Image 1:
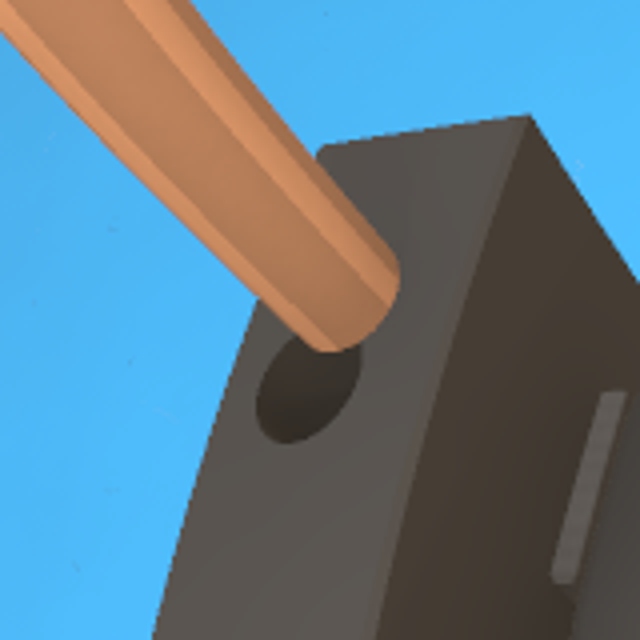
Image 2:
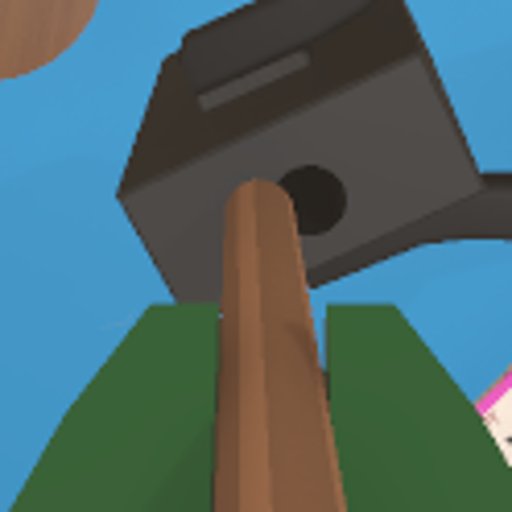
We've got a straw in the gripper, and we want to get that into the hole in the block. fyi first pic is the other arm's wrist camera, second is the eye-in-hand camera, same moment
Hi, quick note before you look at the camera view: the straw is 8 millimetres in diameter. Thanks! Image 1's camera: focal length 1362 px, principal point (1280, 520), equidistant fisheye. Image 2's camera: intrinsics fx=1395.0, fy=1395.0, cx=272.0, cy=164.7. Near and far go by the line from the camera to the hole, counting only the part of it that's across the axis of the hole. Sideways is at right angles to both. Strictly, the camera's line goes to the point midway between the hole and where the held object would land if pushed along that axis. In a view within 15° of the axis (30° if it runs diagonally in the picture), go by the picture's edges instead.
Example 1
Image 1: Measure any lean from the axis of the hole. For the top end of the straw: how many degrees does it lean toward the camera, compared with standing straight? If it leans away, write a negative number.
+7°
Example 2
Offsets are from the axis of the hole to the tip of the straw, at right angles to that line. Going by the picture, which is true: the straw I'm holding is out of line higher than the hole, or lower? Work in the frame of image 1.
higher
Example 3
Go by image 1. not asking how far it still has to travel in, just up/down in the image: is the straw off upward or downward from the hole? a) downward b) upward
b
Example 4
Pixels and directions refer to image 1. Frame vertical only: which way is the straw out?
Toward the top
